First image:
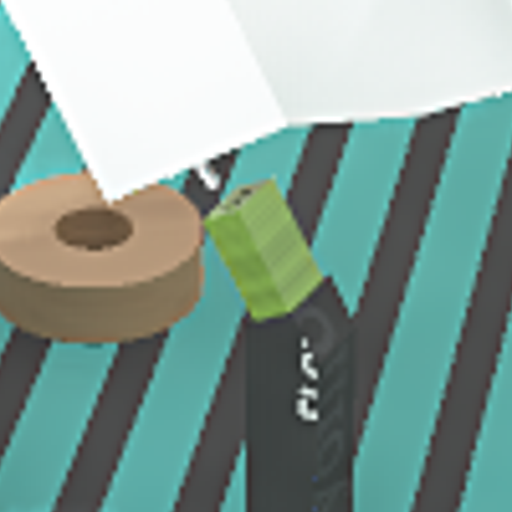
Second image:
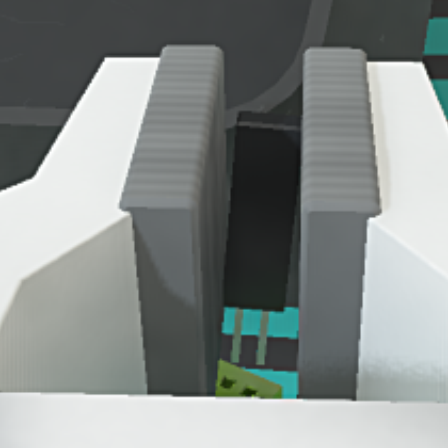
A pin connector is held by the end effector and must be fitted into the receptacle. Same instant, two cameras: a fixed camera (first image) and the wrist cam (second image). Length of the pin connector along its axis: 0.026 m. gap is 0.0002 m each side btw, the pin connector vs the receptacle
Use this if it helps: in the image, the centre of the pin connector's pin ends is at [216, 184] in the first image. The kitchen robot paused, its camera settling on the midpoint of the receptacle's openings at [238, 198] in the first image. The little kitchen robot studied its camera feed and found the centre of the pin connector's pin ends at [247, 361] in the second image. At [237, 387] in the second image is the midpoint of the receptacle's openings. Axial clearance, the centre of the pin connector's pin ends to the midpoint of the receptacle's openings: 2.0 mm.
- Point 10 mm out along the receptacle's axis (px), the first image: [195, 113]
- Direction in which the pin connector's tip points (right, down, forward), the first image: [0.58, 0.78, 0.25]
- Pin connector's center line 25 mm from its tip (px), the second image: [270, 127]
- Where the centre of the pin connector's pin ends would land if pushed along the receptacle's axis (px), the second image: [247, 376]
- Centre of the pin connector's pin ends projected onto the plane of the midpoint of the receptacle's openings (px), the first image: [225, 202]
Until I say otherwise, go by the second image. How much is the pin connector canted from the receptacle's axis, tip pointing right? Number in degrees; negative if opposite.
-5
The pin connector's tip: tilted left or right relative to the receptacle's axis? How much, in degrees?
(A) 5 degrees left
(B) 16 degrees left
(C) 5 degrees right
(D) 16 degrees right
A
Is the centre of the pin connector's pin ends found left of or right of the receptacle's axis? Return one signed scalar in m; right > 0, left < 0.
0.0010
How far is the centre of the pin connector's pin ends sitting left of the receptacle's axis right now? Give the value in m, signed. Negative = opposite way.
-0.0010
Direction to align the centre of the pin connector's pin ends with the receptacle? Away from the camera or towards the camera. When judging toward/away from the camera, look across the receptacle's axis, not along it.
Towards
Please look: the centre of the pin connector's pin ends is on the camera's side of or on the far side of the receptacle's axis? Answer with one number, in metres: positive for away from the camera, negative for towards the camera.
0.0015
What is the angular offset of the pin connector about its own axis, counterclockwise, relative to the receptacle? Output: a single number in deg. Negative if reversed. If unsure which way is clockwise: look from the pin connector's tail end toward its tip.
29
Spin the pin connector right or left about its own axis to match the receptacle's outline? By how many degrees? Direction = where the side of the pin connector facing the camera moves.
Left, 29 degrees
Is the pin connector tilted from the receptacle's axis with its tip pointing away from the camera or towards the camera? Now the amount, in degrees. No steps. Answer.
Towards, 10 degrees
